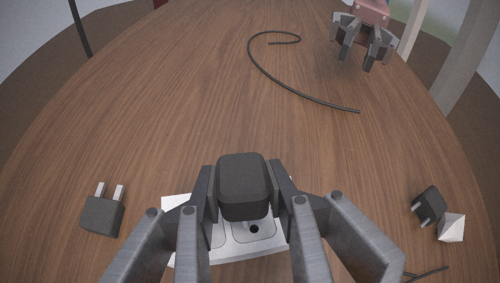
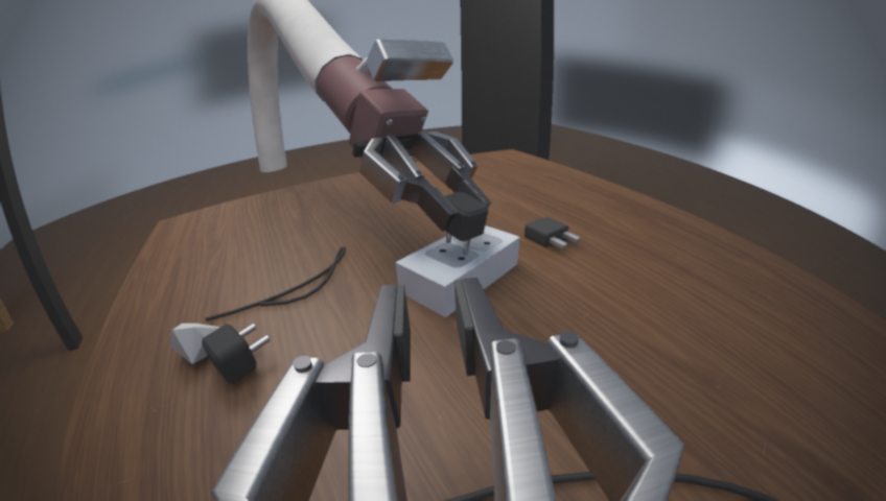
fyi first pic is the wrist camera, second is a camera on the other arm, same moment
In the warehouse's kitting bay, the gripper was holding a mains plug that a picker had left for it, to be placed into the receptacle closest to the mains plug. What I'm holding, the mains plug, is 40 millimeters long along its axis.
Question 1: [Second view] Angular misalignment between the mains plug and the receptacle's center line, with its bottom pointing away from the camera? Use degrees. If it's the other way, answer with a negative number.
5.0
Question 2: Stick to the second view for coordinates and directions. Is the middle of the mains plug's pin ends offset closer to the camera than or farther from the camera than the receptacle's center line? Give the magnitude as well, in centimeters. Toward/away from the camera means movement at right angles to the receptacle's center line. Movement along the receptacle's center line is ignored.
farther, 0.2 cm
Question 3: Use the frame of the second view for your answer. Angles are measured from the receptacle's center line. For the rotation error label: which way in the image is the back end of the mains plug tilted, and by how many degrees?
Right, 8.0°
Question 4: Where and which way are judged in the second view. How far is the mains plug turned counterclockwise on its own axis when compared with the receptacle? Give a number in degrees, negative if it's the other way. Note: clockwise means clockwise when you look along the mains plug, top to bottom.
-6.8
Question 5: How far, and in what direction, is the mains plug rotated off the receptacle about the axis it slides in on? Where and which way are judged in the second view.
6.8 degrees clockwise
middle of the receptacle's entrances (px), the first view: (250, 215)
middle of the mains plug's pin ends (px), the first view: (245, 211)
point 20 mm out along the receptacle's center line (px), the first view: (252, 204)
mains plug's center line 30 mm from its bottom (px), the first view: (242, 184)
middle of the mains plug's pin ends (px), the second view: (456, 248)
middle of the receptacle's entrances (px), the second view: (451, 254)
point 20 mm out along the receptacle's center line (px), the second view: (451, 231)
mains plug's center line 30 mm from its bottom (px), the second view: (462, 213)
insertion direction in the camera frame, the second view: [0.02, 0.88, 0.48]
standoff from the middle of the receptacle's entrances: 0.5 cm
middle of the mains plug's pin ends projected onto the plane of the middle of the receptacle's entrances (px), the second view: (456, 253)
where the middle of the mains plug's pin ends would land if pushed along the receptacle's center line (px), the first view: (245, 214)
